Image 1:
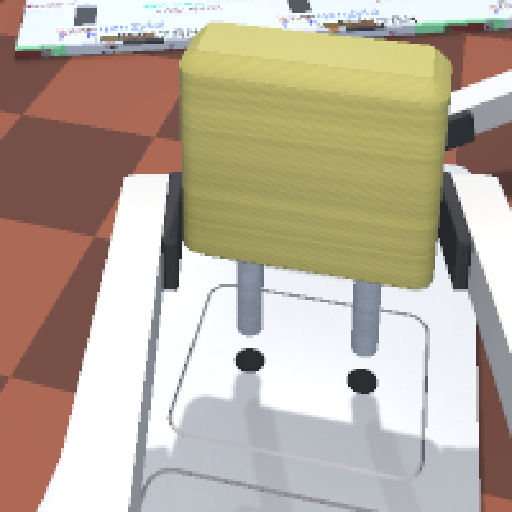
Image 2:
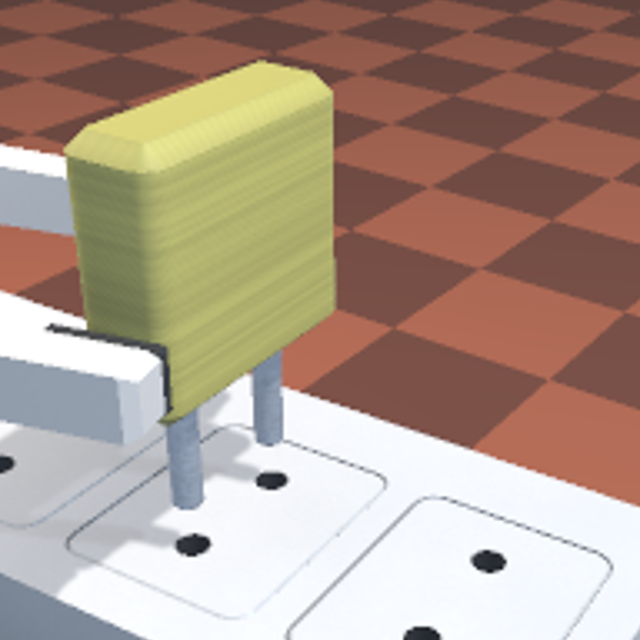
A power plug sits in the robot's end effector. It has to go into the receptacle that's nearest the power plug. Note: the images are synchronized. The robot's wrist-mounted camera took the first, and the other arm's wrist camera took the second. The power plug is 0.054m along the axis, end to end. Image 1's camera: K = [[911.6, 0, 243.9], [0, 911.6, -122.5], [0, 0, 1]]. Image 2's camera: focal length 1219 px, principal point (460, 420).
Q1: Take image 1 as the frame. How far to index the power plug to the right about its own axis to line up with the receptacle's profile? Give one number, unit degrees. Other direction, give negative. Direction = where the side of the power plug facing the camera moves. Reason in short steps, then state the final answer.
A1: Across its tip, its midline runs from (237, 325) to (376, 351)
Matched to the receptacle, that would run from (237, 325) to (376, 351)
So it's rolled about 0°
So: 0
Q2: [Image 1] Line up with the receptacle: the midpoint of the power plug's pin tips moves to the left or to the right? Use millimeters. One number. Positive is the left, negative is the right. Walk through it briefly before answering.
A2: Tip at (306, 338), receptacle at (305, 370)
Gap along the axis ≈ 7.2 mm
Pushed straight in, it lands at (305, 371)
Its miss has a component of 0.1 px to the left
Scale that way ≈ 6.01 px/mm
Offset = 0.1 / 6.01 = 0.0 mm
So: 0.0
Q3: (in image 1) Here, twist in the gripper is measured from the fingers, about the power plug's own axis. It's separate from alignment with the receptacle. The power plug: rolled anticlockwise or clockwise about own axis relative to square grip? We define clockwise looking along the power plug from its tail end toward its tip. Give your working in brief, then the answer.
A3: Across its tip, its midline runs from (237, 325) to (376, 351)
Square in the fingers, that would run from (235, 338) to (376, 338)
So it's rolled about 12° clockwise
So: Clockwise
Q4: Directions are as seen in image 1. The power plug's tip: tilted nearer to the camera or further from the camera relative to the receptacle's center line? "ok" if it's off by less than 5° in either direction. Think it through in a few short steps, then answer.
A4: Tip at (306, 338)
50 mm back along its center line: (314, 74)
If it were straight, that would be at (313, 73)
The difference has a component of 1.2 px nearer to the camera
At about 3.68 px/mm, that's 1.2 / 3.68 = 0.3 mm
Its tail end leans asin(0.3 / 50) = 0° that way
So: ok
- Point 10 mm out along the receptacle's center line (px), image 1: (306, 323)
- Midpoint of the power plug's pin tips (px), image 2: (230, 470)
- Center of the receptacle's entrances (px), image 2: (234, 511)
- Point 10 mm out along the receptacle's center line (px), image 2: (231, 454)
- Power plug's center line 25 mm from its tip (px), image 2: (220, 316)
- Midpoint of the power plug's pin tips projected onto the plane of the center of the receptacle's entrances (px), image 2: (232, 510)
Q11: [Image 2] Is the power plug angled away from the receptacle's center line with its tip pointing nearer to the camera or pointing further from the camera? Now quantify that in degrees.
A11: 0°
